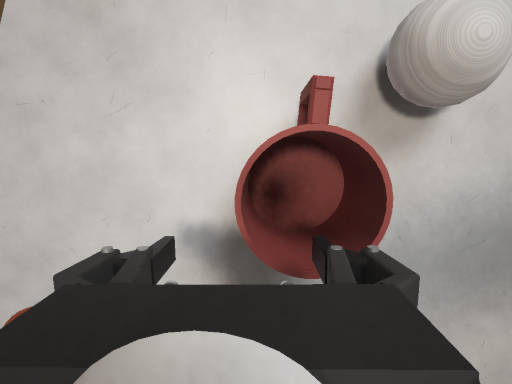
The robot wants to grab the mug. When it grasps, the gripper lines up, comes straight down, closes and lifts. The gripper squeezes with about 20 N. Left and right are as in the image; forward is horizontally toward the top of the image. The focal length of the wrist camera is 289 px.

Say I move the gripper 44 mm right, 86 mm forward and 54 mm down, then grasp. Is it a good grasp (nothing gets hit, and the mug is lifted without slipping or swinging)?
Yes.

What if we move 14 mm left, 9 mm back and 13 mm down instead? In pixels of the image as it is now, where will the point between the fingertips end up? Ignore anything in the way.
[219, 255]

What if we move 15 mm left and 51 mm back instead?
[215, 338]
